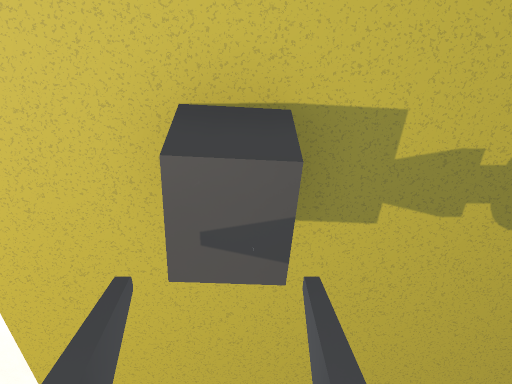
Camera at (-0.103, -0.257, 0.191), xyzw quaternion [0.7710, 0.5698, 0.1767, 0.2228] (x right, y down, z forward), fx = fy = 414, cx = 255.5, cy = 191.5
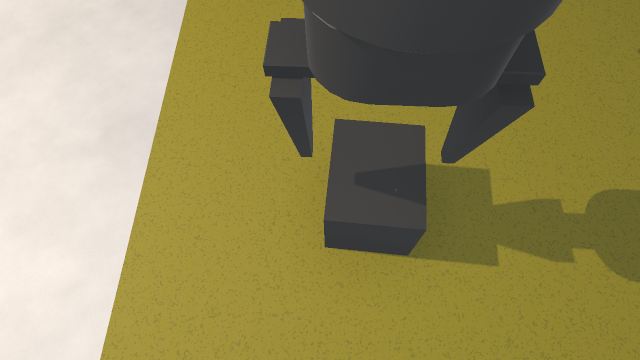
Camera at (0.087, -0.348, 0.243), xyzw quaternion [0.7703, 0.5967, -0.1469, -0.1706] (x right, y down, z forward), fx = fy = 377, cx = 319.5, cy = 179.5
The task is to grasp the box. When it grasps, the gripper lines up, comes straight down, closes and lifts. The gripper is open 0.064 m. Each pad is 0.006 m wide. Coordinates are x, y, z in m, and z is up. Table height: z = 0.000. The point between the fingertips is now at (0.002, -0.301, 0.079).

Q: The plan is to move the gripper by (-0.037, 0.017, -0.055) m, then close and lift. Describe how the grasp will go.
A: It's held firmly, and lifts cleanly.
